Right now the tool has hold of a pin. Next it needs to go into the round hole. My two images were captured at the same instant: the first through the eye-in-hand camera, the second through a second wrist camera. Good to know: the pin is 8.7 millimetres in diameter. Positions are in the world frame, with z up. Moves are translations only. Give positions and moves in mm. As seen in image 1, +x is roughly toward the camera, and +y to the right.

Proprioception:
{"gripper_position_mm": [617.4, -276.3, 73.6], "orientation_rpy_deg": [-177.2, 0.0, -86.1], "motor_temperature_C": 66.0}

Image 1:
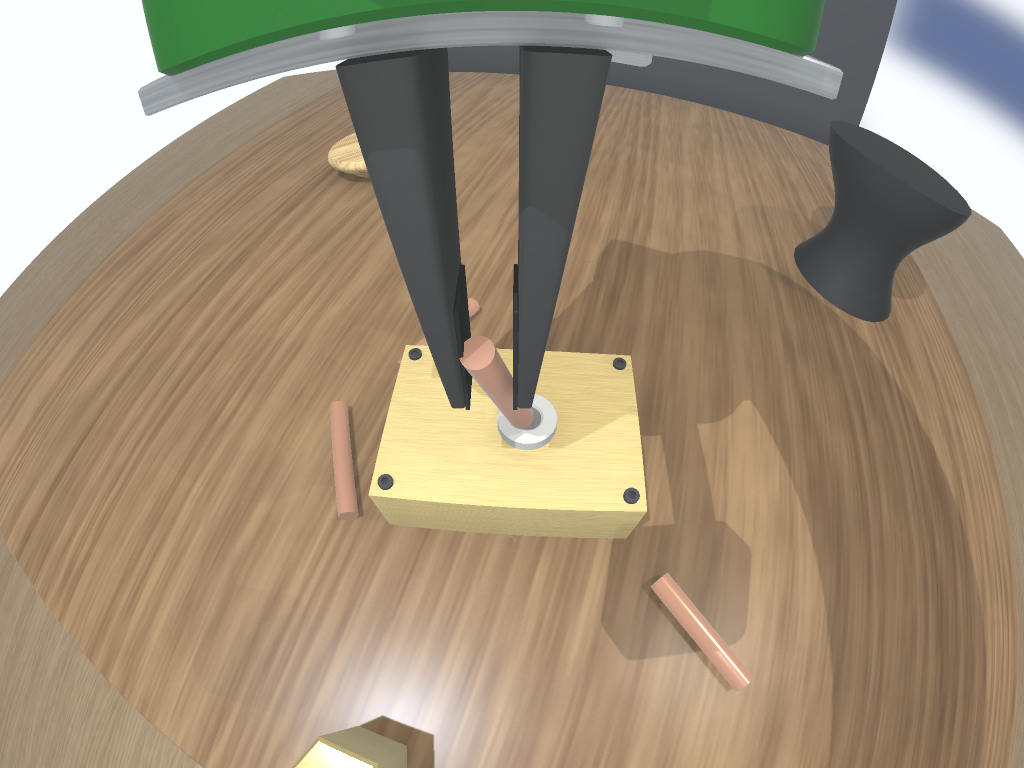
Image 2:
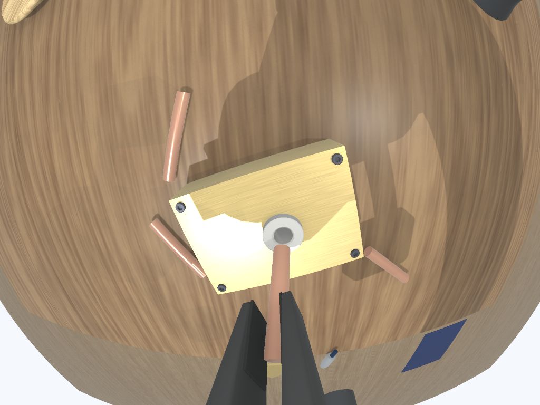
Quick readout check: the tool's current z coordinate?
73.6
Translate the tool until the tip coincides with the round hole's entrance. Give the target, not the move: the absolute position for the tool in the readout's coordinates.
[613.5, -274.2, 67.8]
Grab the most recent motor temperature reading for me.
66.0 C
